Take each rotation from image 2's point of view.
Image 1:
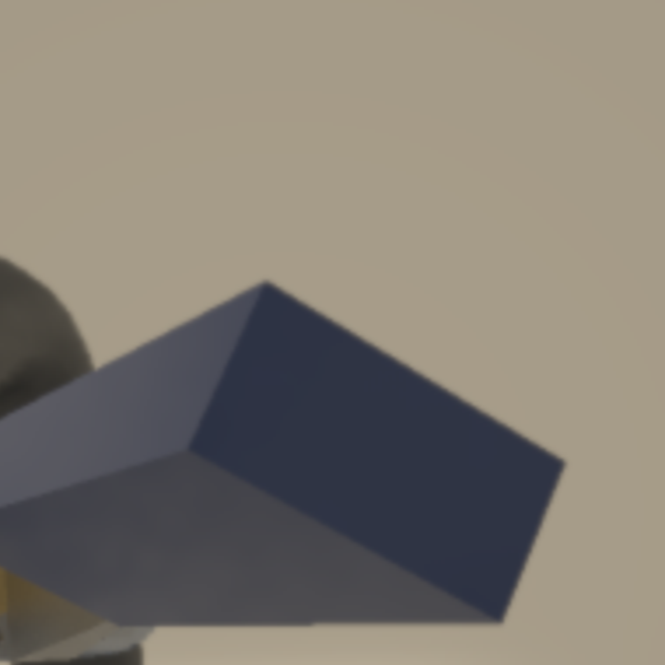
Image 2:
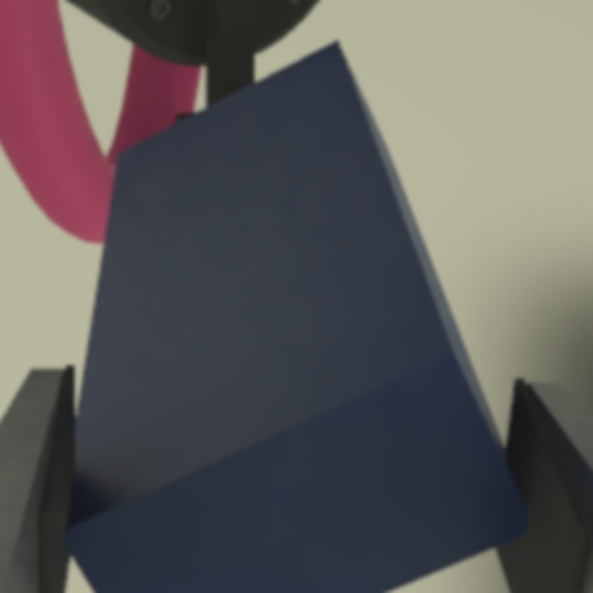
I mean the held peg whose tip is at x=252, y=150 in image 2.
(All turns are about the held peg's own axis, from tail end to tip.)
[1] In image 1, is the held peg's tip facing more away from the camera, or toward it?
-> Toward

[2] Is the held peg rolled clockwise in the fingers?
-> No
